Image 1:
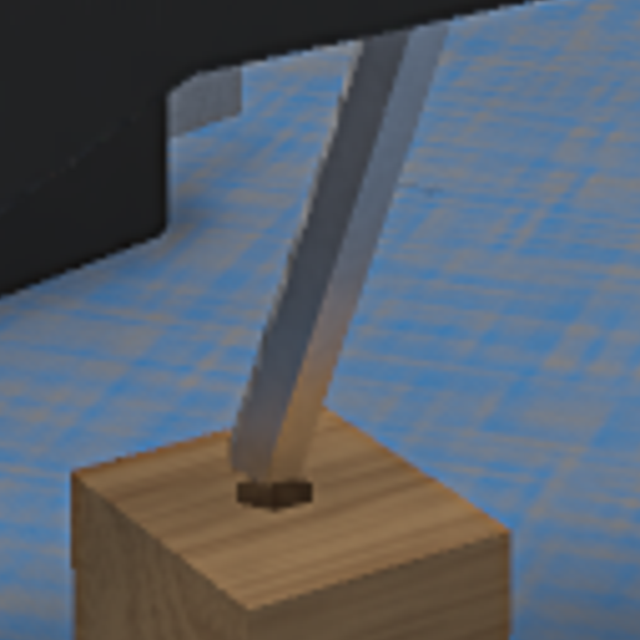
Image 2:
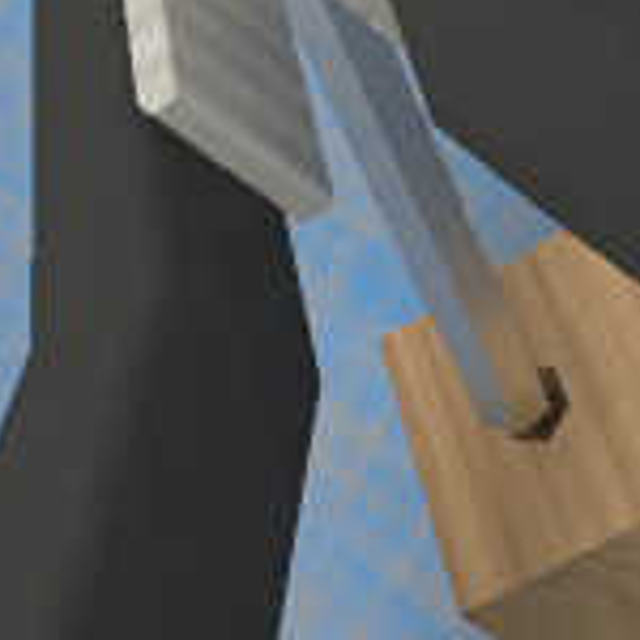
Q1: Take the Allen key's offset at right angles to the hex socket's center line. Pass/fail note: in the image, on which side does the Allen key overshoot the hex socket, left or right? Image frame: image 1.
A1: Left

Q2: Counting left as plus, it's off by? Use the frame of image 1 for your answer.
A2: 1 mm

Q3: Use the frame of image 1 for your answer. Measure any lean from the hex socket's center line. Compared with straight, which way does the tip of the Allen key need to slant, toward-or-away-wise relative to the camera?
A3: Toward the camera

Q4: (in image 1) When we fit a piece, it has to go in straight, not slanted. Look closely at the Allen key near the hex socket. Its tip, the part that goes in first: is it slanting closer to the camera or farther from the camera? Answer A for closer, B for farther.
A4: B

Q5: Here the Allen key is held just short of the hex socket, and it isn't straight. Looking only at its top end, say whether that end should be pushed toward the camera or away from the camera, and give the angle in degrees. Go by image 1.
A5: Away from the camera, 16°

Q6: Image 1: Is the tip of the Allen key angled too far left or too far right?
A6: Too far left

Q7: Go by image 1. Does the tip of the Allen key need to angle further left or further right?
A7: Further right

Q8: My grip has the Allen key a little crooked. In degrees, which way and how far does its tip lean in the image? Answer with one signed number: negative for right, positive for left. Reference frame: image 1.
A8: 14°
